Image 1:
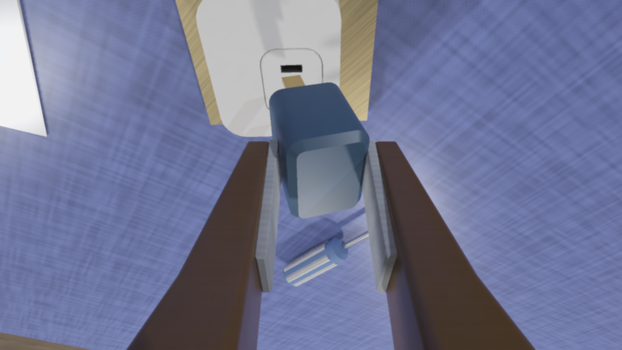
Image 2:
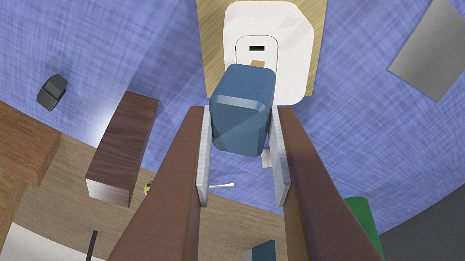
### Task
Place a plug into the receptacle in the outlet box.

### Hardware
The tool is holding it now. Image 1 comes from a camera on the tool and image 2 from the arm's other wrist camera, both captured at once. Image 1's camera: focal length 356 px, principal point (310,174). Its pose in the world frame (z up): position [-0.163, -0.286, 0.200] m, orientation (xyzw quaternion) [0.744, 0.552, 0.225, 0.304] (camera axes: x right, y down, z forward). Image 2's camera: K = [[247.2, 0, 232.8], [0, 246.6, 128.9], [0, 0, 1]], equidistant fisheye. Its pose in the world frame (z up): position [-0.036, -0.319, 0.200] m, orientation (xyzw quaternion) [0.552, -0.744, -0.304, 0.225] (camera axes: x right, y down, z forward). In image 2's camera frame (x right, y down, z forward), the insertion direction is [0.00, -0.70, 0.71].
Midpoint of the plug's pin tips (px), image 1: (291,94)
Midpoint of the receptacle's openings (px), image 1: (292,84)
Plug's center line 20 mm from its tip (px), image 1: (306,128)
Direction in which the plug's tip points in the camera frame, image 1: [-0.26, -0.68, 0.69]
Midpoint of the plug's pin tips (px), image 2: (258,72)
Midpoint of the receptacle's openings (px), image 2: (256,59)
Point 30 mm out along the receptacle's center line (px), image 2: (262,91)
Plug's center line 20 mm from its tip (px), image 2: (249,94)
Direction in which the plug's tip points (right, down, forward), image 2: [0.26, -0.67, 0.69]
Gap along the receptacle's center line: 10 mm
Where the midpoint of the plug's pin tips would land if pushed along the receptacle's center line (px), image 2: (256,62)
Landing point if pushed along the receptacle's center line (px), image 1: (292,78)
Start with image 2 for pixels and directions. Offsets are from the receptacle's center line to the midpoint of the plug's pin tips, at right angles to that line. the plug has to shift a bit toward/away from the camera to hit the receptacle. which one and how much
toward, 2 mm
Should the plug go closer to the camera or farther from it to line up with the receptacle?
Closer
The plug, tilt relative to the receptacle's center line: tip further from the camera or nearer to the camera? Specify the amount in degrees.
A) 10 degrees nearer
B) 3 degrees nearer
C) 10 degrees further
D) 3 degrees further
D
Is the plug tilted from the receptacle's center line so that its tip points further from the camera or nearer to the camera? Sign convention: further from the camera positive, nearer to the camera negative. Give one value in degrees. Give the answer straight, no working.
3
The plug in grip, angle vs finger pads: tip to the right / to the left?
Right
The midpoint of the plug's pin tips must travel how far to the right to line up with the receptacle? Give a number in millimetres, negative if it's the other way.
0
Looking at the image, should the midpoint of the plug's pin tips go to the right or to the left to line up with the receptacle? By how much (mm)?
0 mm
